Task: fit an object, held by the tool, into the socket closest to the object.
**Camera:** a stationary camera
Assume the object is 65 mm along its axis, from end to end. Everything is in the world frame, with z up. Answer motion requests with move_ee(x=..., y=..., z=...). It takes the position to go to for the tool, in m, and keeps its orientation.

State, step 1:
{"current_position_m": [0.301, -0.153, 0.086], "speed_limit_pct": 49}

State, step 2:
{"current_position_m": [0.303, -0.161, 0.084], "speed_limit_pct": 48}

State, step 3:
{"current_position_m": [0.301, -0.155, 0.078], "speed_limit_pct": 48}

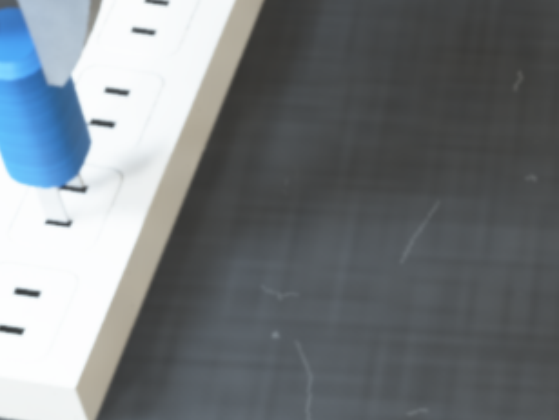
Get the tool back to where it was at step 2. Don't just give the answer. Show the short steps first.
Now at [0.301, -0.155, 0.078]
Move by [0.002, -0.006, 0.006]
x: 0.301 + 0.002 = 0.303
y: -0.155 - 0.006 = -0.161
z: 0.078 + 0.006 = 0.084
Final answer: move_ee(x=0.303, y=-0.161, z=0.084)

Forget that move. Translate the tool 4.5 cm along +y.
move_ee(x=0.301, y=-0.110, z=0.078)

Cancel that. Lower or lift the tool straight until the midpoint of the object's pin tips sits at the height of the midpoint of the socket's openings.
move_ee(x=0.301, y=-0.155, z=0.077)
